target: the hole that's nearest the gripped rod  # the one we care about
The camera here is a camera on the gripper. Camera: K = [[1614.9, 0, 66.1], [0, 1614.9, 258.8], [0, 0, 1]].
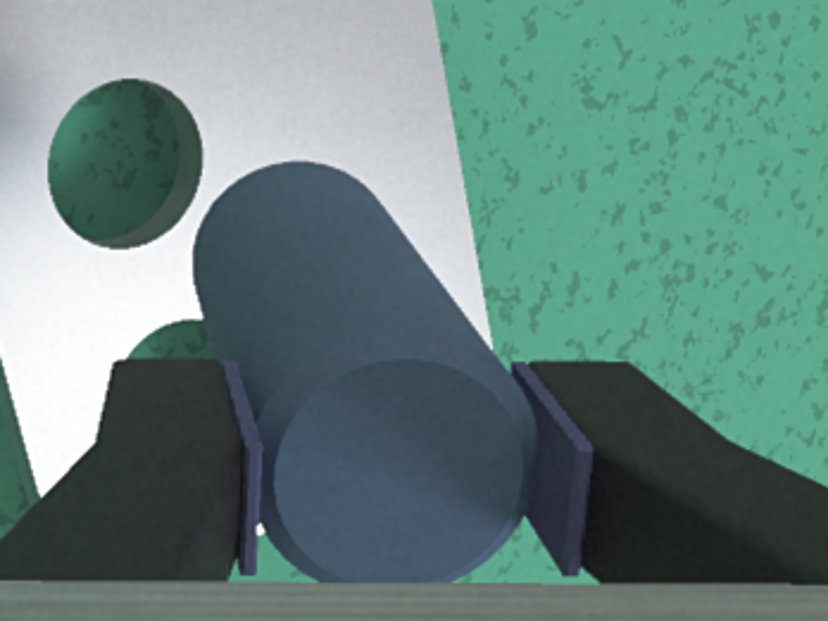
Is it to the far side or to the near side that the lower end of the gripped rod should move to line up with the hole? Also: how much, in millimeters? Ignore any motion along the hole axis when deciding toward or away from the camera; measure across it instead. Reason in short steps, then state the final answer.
Tip at (291, 256), hole at (126, 165)
Gap along the axis ≈ 43.9 mm
Pushed straight in, it lands at (132, 195)
Its miss has a component of 16.2 px to the far side
Scale that way ≈ 6.15 px/mm
Offset = 16.2 / 6.15 = 2.6 mm
Answer: near side, 2.6 mm
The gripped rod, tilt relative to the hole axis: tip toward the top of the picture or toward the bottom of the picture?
up
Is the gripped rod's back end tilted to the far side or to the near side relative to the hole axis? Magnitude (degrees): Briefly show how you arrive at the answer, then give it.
Tip at (291, 256)
50 mm back along its center line: (369, 415)
If it were straight, that would be at (574, 364)
The difference has a component of 143.5 px to the near side
At about 8.5 px/mm, that's 143.5 / 8.5 = 16.9 mm
Its back end leans asin(16.9 / 50) = 20° that way, so its tip points to the far side
Answer: near side, 20 deg
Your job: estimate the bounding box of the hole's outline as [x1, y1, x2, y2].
[47, 78, 202, 249]
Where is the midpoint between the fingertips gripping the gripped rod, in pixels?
(369, 418)
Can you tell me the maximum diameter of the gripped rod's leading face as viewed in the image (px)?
173 px
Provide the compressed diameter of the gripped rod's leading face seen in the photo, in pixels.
161 px
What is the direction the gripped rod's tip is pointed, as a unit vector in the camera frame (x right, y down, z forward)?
[-0.01, -0.29, 0.96]
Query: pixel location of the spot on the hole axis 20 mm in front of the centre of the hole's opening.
(192, 187)
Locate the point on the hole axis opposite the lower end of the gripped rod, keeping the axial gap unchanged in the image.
(285, 220)
